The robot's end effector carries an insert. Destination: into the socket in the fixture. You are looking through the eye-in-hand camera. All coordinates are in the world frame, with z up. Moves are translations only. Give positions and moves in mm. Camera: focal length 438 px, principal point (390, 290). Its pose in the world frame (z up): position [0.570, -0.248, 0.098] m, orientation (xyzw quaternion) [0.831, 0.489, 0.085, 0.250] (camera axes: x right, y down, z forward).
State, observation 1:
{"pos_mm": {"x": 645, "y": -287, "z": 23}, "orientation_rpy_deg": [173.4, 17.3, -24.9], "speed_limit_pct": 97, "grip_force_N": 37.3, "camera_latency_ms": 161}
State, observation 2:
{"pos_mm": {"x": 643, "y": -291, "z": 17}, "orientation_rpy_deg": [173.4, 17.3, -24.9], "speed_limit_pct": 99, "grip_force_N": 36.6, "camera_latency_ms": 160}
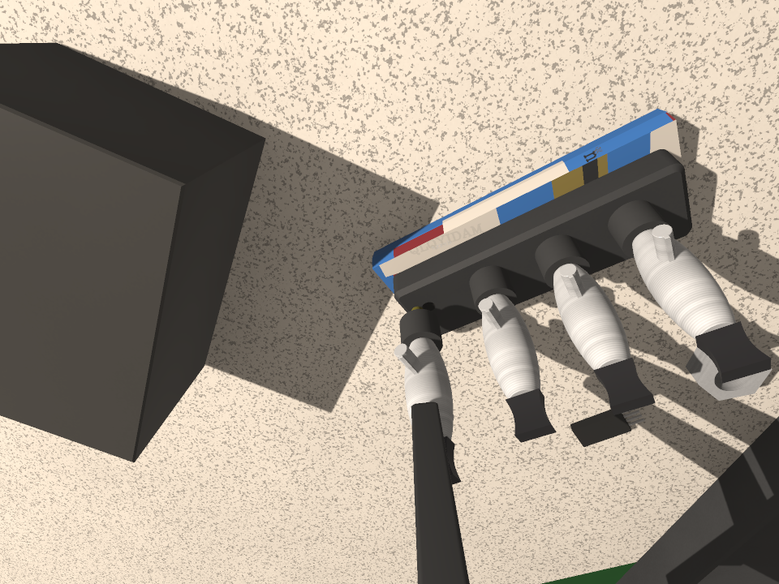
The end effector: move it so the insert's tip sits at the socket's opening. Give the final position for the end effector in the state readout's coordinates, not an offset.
{"x": 644, "y": -288, "z": 15}
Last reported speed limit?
99%
